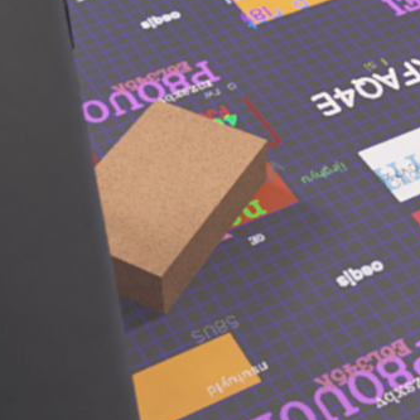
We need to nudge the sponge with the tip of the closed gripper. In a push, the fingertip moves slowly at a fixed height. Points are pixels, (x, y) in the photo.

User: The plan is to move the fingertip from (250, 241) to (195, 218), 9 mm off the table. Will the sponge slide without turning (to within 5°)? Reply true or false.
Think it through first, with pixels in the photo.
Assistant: In the photo, it goes mostly left.
The center of mass is at (160, 201). Projected to the push's height, it's at (161, 208).
The push's line passes through the center of mass.
Pushing left, through the center of mass, slides it with almost no turn.
Answer: true
